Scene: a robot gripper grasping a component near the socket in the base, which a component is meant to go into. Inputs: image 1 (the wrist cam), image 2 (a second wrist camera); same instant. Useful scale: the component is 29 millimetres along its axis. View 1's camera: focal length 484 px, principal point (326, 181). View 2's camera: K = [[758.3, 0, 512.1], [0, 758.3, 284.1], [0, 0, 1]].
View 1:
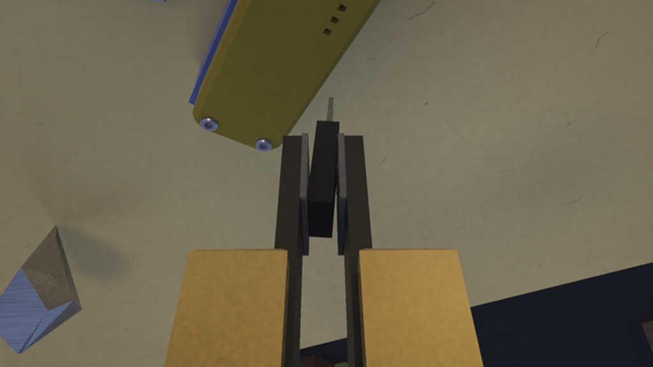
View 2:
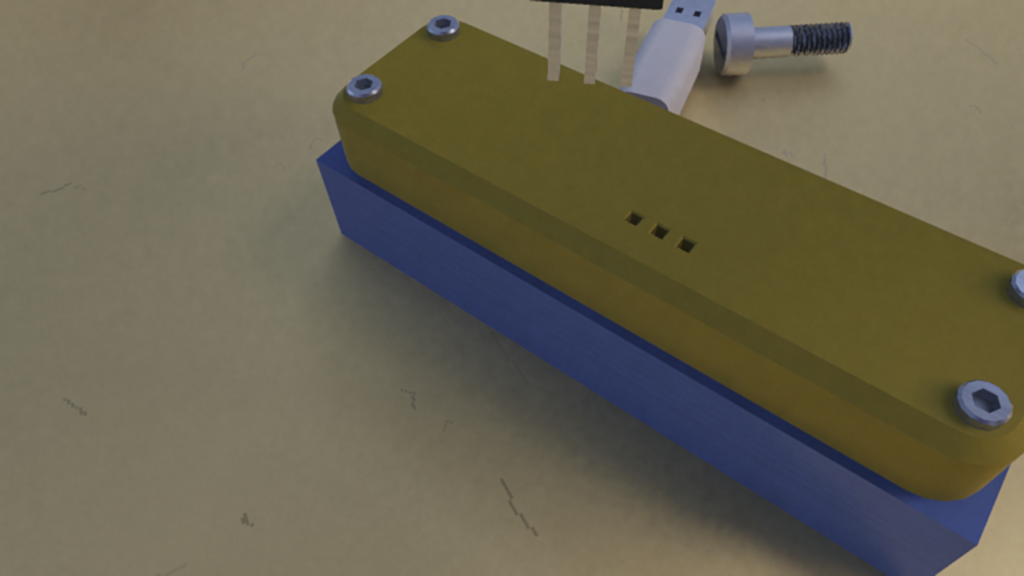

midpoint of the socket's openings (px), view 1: (334, 21)
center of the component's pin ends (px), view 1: (331, 111)
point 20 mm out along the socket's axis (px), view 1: (331, 75)
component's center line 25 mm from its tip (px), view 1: (321, 201)
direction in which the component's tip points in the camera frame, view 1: [0.08, -0.76, 0.65]
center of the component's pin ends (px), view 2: (589, 80)
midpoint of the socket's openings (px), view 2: (659, 231)
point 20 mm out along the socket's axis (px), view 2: (682, 94)
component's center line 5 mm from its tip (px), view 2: (593, 34)
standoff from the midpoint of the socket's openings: 21 mm
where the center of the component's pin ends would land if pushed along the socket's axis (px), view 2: (583, 224)
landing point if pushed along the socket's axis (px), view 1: (334, 53)

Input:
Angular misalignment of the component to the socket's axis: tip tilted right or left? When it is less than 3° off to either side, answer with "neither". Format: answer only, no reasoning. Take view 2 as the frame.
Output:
neither

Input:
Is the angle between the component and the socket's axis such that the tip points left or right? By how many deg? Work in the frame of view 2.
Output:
left, 1°

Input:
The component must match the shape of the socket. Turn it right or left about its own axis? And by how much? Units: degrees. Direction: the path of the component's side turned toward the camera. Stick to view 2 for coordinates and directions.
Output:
left, 28°

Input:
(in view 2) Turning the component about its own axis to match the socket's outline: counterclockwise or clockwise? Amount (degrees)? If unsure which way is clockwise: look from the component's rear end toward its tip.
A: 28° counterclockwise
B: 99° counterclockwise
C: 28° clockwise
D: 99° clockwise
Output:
C

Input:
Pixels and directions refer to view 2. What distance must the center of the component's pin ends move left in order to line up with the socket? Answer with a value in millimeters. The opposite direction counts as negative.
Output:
-9

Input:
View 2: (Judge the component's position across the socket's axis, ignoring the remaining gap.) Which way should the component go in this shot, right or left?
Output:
It should go right.

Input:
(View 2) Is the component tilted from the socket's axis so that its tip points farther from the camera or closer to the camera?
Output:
closer

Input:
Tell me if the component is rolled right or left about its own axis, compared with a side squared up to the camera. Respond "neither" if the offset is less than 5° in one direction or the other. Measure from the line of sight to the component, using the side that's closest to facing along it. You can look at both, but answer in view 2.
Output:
neither

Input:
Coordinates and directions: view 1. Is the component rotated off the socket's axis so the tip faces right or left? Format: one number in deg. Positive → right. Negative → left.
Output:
2

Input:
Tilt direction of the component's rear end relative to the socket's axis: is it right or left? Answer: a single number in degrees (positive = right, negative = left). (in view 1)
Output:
-2
